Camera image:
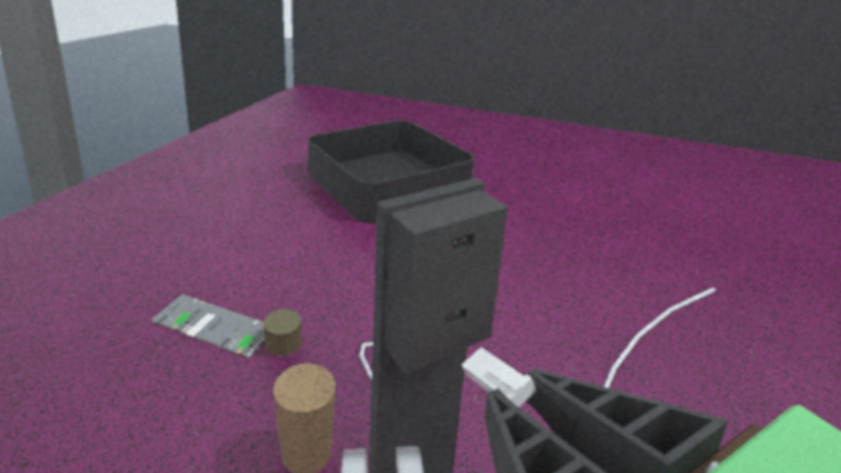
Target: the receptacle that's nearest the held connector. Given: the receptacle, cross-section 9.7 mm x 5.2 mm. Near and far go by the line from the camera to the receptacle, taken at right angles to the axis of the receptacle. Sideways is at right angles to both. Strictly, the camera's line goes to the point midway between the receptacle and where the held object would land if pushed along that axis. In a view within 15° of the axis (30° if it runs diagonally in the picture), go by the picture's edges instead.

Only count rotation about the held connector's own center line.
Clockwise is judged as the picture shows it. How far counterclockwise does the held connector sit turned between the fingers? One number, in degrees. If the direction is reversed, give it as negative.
20
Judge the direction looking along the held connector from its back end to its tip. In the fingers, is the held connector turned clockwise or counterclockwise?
Counterclockwise
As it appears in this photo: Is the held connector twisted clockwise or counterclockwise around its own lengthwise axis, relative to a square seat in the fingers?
Counterclockwise
